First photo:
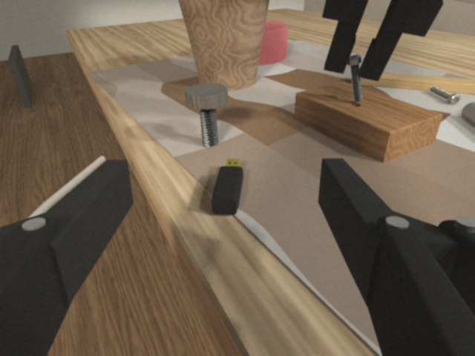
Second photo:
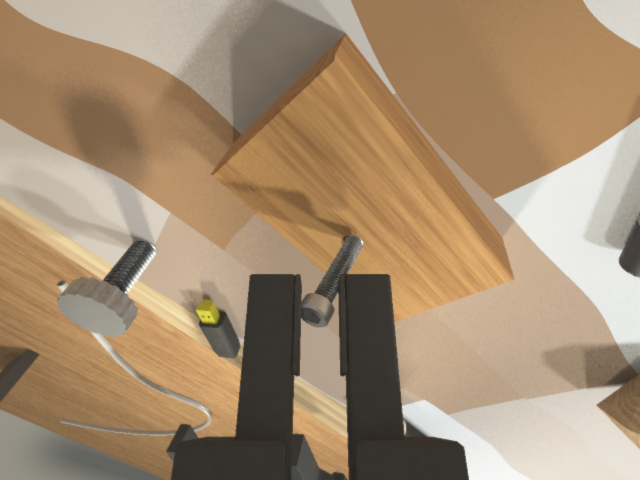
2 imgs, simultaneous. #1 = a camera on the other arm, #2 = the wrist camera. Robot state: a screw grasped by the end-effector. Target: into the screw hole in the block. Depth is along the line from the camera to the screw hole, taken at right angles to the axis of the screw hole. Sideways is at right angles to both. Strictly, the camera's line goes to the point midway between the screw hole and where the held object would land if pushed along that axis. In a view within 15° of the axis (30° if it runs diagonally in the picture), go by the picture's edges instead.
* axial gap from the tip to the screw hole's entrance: 2 mm
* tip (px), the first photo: (358, 100)
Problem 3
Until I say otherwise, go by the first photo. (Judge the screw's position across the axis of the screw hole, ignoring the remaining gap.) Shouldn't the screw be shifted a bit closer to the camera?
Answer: Yes
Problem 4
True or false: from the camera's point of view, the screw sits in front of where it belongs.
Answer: False
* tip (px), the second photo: (354, 241)
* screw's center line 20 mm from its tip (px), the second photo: (330, 284)
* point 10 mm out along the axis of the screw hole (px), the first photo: (358, 91)
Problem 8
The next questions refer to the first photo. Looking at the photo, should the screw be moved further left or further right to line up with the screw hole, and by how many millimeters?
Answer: Further left, 1 mm
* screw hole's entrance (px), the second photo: (350, 242)
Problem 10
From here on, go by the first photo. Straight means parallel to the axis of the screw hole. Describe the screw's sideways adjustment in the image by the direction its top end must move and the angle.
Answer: Right, 15°
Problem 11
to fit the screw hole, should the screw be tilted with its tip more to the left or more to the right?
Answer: left
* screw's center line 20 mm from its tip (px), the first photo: (355, 74)
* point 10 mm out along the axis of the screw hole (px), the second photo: (346, 263)
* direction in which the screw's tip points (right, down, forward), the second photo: [0.42, -0.63, 0.66]
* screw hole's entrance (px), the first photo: (356, 105)
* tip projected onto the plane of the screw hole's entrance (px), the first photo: (358, 103)
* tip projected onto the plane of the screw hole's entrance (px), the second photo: (355, 236)
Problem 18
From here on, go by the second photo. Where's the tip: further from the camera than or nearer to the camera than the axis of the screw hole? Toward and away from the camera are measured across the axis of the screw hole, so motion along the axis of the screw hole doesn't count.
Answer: nearer
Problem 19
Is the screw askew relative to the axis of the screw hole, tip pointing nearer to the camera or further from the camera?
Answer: nearer
